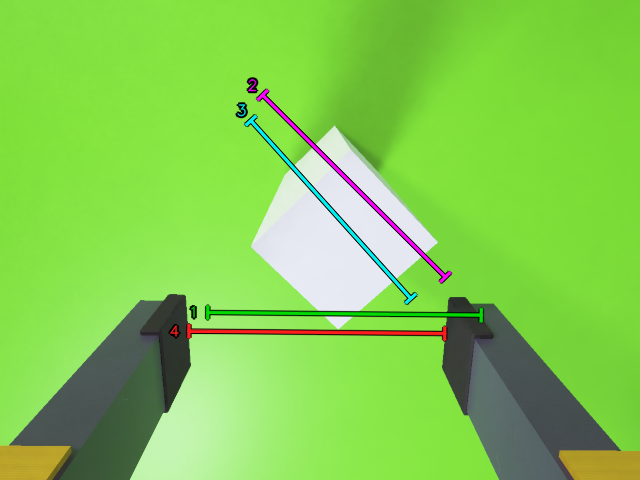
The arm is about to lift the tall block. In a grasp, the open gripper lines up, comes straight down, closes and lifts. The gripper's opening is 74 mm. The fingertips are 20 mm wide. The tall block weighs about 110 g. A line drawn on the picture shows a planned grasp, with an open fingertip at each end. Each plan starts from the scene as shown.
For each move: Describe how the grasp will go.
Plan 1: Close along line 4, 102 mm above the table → A finger catches its edge, and pushes it aside.
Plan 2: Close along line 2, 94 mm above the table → It's held firmly, and lifts cleanly.
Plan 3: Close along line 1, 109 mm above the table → It slips out as the fingers close.
